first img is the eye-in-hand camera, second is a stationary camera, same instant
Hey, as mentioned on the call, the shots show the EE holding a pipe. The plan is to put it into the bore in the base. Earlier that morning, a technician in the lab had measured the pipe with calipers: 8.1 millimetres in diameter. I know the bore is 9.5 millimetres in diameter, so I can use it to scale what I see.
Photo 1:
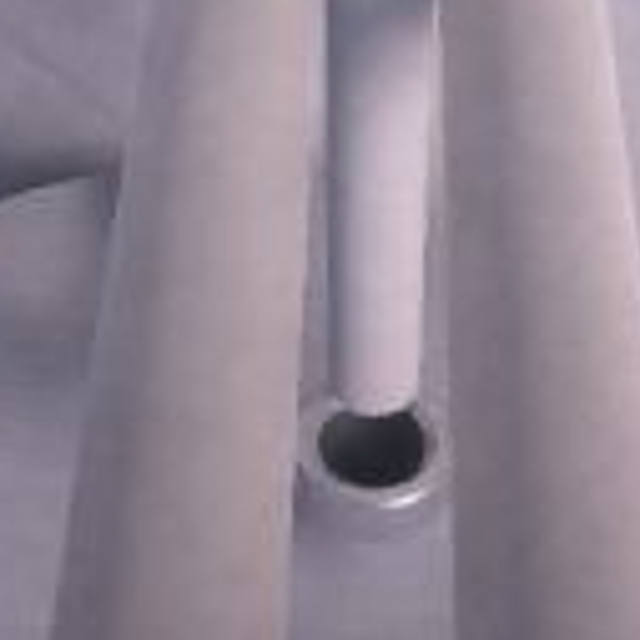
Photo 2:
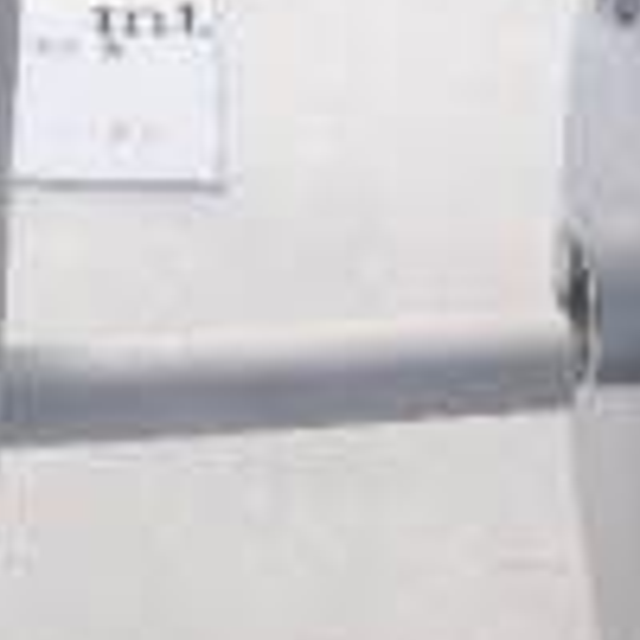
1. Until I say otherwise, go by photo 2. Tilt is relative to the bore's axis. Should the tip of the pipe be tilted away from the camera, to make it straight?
No

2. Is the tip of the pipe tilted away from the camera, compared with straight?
Yes

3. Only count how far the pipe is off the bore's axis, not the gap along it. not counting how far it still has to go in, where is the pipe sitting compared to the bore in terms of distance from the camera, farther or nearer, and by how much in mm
farther, 4 mm

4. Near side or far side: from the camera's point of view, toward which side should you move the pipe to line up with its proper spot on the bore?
Near side

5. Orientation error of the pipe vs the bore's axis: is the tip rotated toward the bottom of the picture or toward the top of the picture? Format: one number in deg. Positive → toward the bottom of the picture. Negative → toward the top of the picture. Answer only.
0

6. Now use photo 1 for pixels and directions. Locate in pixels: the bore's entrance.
(372, 438)

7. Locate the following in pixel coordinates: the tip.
(373, 379)

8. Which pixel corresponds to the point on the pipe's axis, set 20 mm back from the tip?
(375, 233)

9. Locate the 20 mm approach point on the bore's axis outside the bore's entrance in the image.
(379, 289)

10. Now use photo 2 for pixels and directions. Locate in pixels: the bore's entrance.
(572, 295)

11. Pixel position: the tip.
(561, 359)

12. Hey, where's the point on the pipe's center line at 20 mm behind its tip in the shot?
(314, 376)

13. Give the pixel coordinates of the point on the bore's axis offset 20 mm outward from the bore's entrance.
(321, 314)

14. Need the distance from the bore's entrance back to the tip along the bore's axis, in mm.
0

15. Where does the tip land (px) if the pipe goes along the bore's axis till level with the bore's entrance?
(565, 359)

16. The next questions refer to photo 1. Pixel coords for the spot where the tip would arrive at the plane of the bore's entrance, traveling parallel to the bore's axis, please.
(373, 381)
